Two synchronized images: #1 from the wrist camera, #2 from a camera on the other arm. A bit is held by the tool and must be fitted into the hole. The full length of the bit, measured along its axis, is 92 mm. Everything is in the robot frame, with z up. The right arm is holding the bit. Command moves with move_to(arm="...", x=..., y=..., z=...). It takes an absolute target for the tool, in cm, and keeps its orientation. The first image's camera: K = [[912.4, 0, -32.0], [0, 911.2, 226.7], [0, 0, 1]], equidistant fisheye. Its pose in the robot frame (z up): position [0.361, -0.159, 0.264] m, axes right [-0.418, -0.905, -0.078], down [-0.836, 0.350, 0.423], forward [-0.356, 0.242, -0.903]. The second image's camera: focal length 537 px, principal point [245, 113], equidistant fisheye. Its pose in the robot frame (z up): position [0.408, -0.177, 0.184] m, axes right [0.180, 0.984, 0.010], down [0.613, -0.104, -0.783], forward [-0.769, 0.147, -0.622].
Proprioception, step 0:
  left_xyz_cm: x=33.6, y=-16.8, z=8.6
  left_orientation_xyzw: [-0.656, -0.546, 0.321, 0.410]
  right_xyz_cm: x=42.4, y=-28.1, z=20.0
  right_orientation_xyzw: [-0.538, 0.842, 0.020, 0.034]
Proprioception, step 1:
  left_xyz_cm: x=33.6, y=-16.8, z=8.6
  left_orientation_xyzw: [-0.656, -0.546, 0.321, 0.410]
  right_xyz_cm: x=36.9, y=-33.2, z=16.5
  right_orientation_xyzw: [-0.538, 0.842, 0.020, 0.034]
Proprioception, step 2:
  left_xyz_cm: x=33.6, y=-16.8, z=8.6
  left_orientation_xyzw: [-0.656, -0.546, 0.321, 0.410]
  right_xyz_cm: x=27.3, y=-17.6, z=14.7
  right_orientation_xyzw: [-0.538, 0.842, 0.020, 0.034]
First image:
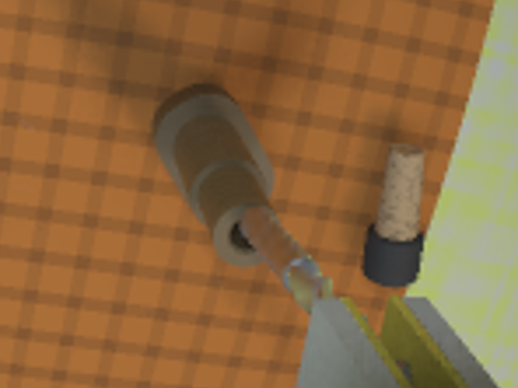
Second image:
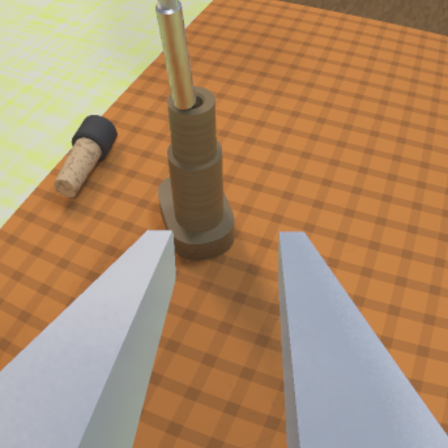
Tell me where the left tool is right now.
x=33.6, y=-16.8, z=8.6
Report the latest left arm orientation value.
[-0.656, -0.546, 0.321, 0.410]
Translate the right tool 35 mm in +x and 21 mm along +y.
move_to(arm="right", x=30.8, y=-15.5, z=14.7)
